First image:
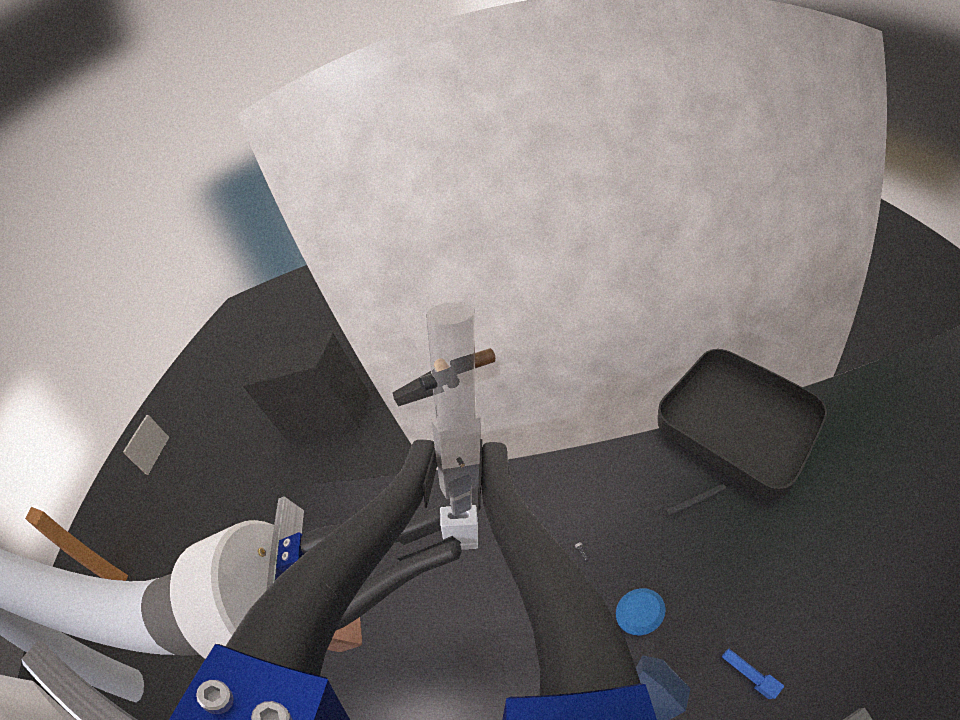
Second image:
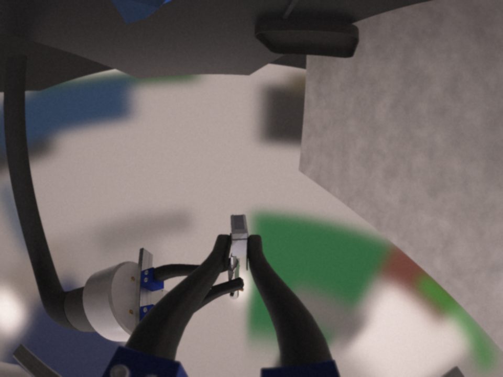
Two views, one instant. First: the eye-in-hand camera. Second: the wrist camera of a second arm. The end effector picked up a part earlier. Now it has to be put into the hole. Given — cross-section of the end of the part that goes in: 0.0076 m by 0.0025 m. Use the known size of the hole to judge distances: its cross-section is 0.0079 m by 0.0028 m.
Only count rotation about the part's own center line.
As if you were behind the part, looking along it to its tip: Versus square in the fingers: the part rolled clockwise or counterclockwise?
counterclockwise
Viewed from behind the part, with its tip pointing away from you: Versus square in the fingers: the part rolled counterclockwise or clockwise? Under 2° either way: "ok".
counterclockwise
